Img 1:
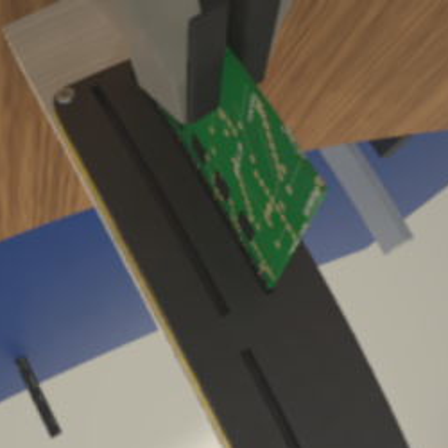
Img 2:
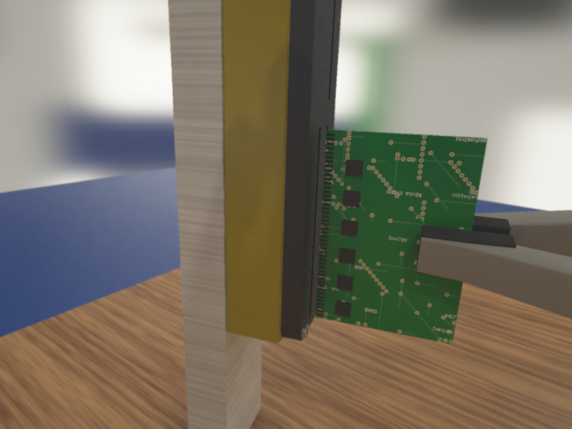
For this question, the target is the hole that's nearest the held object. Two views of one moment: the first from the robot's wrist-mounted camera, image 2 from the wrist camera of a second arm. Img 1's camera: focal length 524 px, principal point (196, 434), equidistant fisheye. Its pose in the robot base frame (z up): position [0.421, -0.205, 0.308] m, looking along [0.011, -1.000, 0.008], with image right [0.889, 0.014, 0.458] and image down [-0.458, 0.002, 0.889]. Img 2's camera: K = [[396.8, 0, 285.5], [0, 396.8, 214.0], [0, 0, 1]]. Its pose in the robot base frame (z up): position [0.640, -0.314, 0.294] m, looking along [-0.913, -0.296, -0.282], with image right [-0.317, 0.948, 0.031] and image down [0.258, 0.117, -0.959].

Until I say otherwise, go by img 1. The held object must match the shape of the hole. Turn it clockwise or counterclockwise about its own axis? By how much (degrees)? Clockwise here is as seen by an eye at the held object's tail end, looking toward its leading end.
0°

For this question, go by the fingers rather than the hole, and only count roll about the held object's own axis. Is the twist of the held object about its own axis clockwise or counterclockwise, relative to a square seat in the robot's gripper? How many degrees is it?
Clockwise, 12°

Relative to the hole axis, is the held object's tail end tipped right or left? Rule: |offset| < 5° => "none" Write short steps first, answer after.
Leading end at (197, 163)
20 mm back along its center line: (198, 129)
If it were straight, that would be at (198, 129)
The difference has a component of 0.0 px left
At about 3.59 px/mm, that's 0.0 / 3.59 = 0.0 mm
Its tail end leans asin(0.0 / 20) = 0° that way
Answer: none

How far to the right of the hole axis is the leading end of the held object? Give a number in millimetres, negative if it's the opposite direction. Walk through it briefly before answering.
Leading end at (197, 163), hole at (196, 167)
Gap along the axis ≈ 3.0 mm
Pushed straight in, it lands at (197, 167)
Its miss has a component of 0.2 px right
Scale that way ≈ 3.14 px/mm
Offset = 0.2 / 3.14 = 0.1 mm
Answer: 0.1
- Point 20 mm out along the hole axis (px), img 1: (197, 134)
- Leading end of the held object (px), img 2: (320, 229)
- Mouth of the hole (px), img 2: (314, 228)
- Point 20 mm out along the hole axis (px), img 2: (356, 234)
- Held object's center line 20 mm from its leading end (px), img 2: (362, 234)
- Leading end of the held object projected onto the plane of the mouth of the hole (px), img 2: (314, 228)
